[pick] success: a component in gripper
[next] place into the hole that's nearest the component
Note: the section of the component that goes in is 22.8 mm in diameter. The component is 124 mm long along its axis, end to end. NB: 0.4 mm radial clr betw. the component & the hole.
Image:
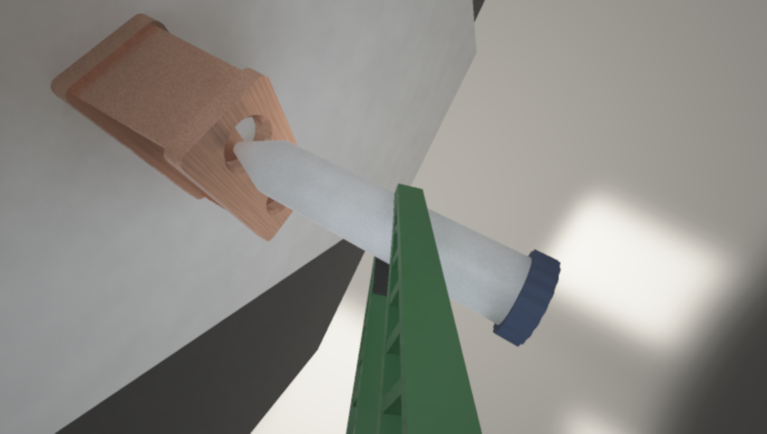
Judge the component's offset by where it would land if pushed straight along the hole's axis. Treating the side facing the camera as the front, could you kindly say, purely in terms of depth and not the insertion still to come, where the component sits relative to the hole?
In front of it

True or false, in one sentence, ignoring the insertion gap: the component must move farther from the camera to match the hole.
True, it must move farther from the camera.

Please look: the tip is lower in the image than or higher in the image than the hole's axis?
lower

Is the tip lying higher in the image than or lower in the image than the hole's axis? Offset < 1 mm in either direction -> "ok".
lower

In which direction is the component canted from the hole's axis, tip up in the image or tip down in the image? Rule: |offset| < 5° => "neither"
neither

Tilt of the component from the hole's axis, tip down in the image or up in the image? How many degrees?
down, 2°

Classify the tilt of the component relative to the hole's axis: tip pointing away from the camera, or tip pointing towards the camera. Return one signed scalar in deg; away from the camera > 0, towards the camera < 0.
8

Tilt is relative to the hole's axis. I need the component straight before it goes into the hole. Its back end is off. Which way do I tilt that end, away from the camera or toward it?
Away from the camera.
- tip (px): (239, 148)
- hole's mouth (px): (249, 145)
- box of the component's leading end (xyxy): [233, 141, 245, 154]
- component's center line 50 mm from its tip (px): (337, 199)
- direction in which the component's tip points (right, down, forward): [-0.86, -0.43, 0.28]
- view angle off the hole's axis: 55°
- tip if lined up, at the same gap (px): (252, 146)
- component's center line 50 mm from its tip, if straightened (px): (342, 205)
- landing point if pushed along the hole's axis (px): (236, 146)
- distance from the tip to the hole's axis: 8 mm
